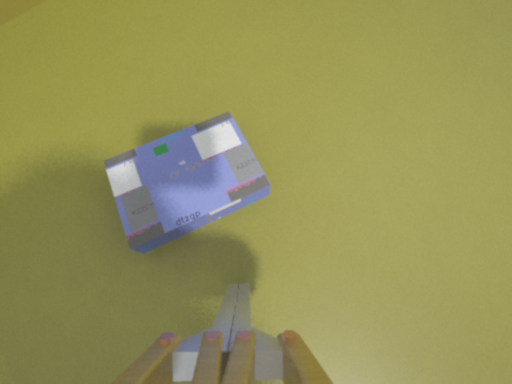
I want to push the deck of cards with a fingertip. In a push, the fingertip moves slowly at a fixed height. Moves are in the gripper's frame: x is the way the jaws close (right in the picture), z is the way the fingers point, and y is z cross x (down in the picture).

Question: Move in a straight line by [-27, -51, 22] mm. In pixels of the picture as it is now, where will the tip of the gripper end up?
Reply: [196, 195]

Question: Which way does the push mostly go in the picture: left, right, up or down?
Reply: up

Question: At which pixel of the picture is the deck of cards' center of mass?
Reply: [188, 178]

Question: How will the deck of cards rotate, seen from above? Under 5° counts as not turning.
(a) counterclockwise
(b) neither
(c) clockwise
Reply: b

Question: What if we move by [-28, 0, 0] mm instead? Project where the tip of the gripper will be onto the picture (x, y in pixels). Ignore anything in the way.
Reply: [186, 293]
